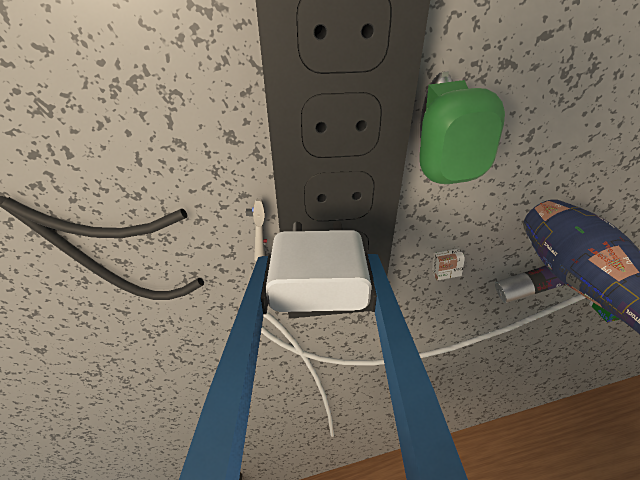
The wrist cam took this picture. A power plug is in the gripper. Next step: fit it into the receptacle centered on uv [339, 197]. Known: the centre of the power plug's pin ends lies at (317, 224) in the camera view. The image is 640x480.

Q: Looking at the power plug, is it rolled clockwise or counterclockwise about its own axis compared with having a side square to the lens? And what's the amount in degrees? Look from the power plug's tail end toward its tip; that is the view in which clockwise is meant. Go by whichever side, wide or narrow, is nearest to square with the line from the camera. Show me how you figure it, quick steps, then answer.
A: Across its tip, its midline runs from (293, 225) to (341, 224)
Square to the camera, that would run from (293, 225) to (341, 224)
So it's rolled about 0°
=> 0 deg
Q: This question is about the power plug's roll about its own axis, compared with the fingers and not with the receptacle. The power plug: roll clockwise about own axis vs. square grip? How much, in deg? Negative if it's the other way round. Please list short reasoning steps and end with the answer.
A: Across its tip, its midline runs from (293, 225) to (341, 224)
Square in the fingers, that would run from (293, 225) to (341, 224)
So it's rolled about 0°
=> 0
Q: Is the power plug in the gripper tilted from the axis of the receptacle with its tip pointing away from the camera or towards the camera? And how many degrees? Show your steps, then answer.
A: Tip at (317, 224)
30 mm back along its center line: (318, 264)
If it were straight, that would be at (324, 266)
The difference has a component of 3.2 px towards the camera
At about 1.82 px/mm, that's 3.2 / 1.82 = 1.8 mm
Its tail end leans asin(1.8 / 30) = 3° that way, so its tip points away from the camera
=> 3 deg away
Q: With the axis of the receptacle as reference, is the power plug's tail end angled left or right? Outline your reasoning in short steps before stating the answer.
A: Tip at (317, 224)
30 mm back along its center line: (318, 264)
If it were straight, that would be at (324, 266)
The difference has a component of 5.7 px left
At about 2.46 px/mm, that's 5.7 / 2.46 = 2.3 mm
Its tail end leans asin(2.3 / 30) = 4° that way, so its tip points right
=> left
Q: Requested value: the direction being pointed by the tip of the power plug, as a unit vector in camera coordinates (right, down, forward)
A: [-0.02, -0.57, 0.82]
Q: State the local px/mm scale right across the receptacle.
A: 1.9
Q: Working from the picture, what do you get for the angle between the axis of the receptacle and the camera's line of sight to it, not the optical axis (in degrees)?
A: 32
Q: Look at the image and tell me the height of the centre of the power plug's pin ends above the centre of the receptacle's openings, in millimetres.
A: 22.8
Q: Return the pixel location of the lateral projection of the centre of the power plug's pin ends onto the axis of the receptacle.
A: (346, 221)
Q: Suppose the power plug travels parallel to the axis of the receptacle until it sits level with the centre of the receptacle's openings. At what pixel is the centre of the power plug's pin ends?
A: (313, 199)
